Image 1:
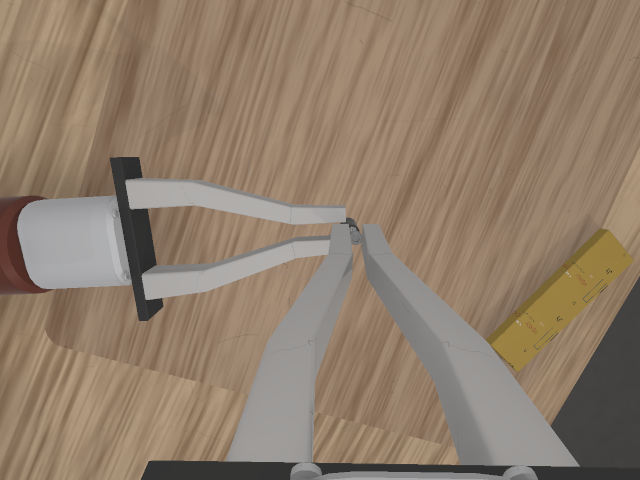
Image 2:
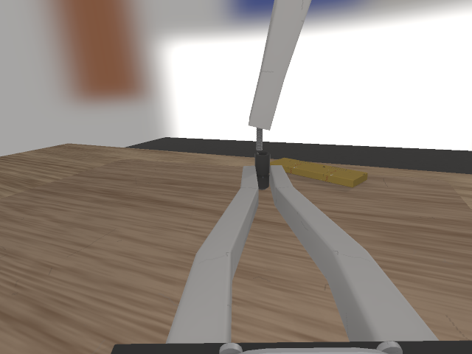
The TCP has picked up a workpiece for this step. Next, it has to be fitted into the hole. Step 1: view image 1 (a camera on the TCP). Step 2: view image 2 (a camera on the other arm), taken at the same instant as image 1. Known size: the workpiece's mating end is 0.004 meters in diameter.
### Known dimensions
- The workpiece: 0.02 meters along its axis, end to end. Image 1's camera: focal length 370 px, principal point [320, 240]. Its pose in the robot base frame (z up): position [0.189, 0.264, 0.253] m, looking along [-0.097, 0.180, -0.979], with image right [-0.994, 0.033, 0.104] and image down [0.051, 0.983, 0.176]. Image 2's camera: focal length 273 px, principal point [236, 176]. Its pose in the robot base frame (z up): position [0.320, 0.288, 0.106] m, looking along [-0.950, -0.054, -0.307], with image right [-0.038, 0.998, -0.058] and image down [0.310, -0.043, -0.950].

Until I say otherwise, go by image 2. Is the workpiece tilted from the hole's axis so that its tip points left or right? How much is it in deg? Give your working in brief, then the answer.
Tip at [259, 149]
10 mm back along its center line: [259, 133]
If it were straight, that would be at [259, 133]
The difference has a component of 0.0 px right
At about 1.67 px/mm, that's 0.0 / 1.67 = 0.0 mm
Its rear end leans asin(0.0 / 10) = 0° that way
Answer: 0°
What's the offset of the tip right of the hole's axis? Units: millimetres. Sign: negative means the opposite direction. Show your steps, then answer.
Tip at [259, 149], hole at [262, 153]
Gap along the axis ≈ 2.1 mm
Pushed straight in, it lands at [259, 152]
Its miss has a component of 3.4 px left
Scale that way ≈ 1.63 px/mm
Offset = 3.4 / 1.63 = 2.1 mm
Answer: -2.1
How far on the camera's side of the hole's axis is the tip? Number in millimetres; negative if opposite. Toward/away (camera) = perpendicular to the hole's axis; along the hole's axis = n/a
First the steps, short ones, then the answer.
Image 2: tip at [259, 149], hole at [262, 153]
Image 1: tip at [352, 230], hole at [350, 233]
Let g be the gap along the axis, d the offset away from image 2's camera, and s the offset to the right in image 2
s ≈ -2.1 mm
In image 2 it looks 2.2 mm out along the axis: 0.94 g + 0.34 d = 2.2
In image 1 it looks 1.4 mm across the axis (right is positive): 0.94 d - 0.35 s = 1.4
Solving: g = 2.1 mm, d = 0.7 mm
Answer: -0.7
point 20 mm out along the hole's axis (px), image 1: [353, 242]
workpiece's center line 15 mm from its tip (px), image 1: [354, 236]
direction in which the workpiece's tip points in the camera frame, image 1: [0.01, -0.22, 0.98]
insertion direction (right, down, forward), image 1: [0.01, -0.22, 0.98]
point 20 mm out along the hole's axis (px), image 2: [263, 121]
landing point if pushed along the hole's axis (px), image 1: [352, 229]
